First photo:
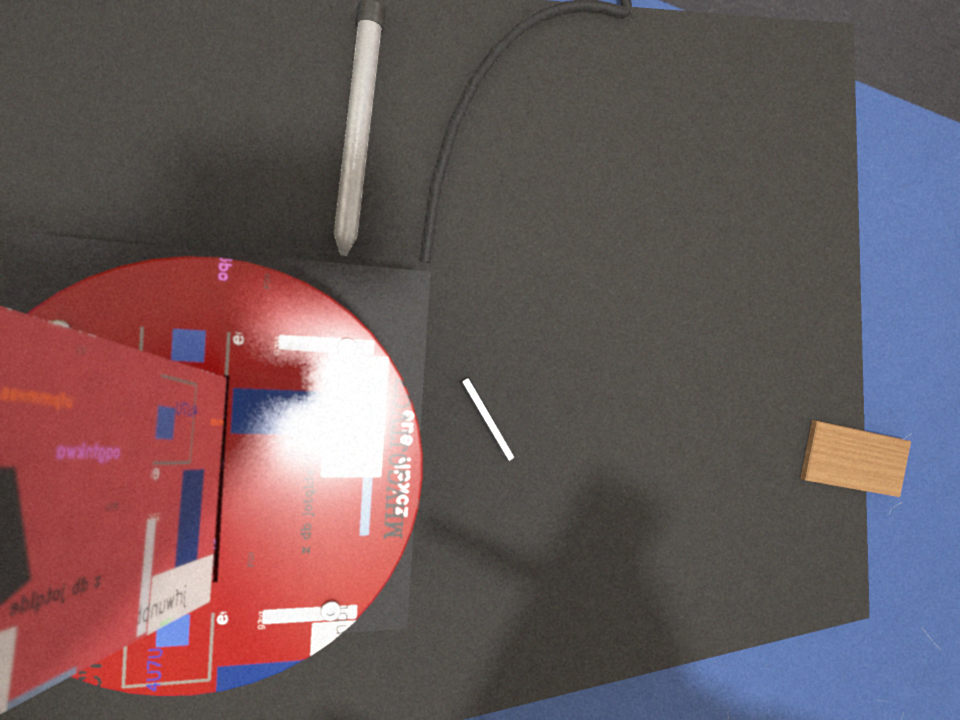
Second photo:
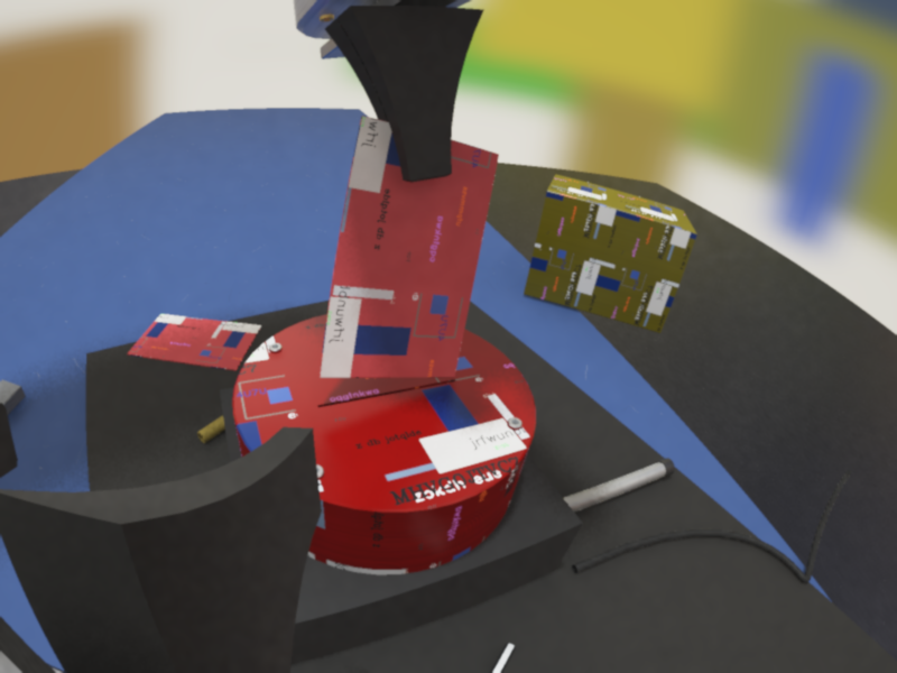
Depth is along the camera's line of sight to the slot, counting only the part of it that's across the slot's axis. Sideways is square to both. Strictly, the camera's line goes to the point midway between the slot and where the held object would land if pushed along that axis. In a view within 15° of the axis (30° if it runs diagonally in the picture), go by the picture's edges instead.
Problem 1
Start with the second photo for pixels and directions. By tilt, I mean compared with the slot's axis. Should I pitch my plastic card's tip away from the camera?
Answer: Yes.
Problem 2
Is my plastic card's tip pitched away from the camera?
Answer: No.
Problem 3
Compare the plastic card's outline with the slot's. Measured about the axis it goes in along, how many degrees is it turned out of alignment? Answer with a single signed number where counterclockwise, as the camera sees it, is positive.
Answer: +2 degrees
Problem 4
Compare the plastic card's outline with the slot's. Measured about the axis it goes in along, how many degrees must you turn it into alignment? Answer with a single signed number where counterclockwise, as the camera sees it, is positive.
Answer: -2 degrees
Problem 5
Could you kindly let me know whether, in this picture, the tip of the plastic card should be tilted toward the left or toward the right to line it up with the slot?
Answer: The tip should be tilted toward the right.
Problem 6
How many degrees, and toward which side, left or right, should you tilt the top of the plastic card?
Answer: 4 degrees, left
